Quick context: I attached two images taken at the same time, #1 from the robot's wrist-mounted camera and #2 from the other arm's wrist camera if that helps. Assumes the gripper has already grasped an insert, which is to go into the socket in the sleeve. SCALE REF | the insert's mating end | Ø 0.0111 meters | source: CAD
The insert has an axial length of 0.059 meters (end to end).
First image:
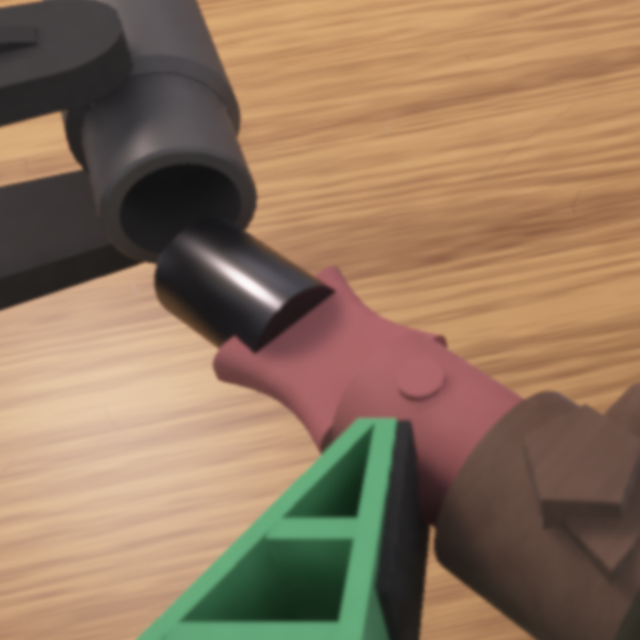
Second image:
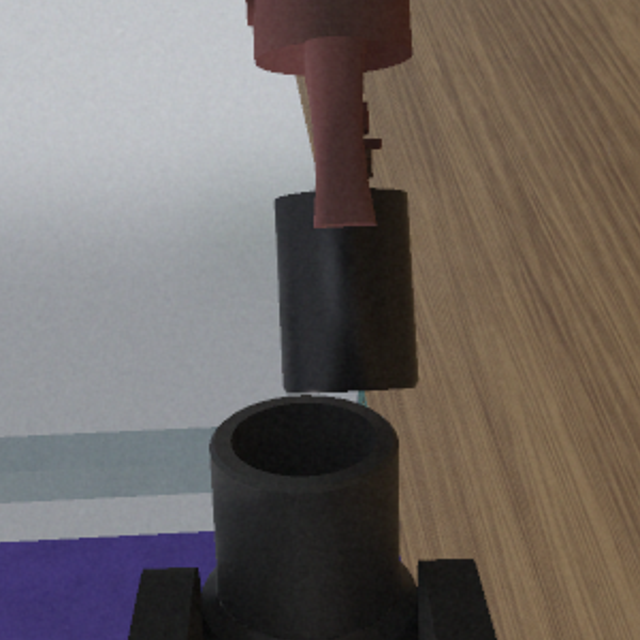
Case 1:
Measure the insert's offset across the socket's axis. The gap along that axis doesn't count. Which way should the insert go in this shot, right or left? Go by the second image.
It should go left.
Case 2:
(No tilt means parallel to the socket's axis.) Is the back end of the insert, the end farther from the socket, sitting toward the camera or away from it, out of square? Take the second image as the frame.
Away from it
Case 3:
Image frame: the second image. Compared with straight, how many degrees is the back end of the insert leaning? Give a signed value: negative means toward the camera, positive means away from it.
+26°
